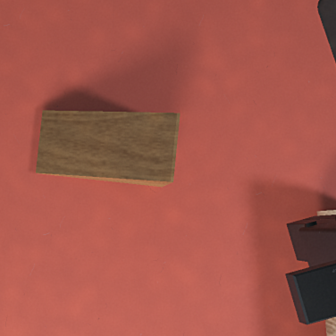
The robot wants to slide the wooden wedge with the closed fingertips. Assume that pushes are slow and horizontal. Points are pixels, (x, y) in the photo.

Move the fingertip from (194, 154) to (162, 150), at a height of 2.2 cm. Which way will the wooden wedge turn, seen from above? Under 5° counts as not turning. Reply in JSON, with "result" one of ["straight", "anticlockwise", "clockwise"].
{"result": "straight"}
